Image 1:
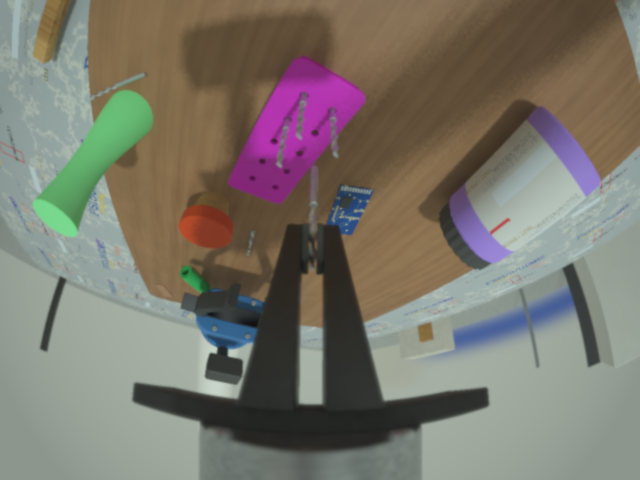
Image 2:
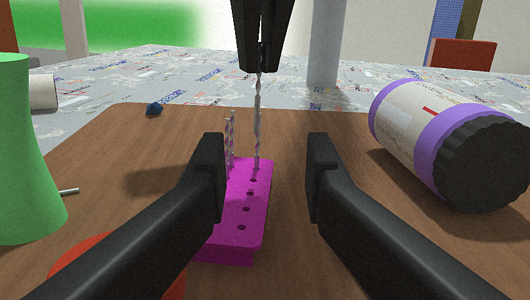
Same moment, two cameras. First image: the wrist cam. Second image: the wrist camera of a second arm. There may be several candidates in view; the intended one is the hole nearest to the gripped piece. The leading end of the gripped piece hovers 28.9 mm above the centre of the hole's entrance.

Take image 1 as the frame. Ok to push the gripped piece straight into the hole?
Yes. It's lined up and straight, so guide it straight in.
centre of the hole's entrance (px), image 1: (314, 133)
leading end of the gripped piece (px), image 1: (314, 167)
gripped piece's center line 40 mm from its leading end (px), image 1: (312, 245)
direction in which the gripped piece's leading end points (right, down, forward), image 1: [0.00, -0.84, 0.55]
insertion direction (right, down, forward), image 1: [0.00, -0.84, 0.55]
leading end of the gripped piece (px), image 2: (255, 133)
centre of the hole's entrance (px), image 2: (253, 180)
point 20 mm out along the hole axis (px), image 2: (254, 148)
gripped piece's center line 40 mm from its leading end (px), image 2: (259, 61)
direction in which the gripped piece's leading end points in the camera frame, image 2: [-0.06, 0.92, 0.38]
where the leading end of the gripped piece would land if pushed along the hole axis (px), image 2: (253, 180)
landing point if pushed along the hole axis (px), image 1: (315, 132)

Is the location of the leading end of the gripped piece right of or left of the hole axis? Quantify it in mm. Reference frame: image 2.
right, 0.1 mm
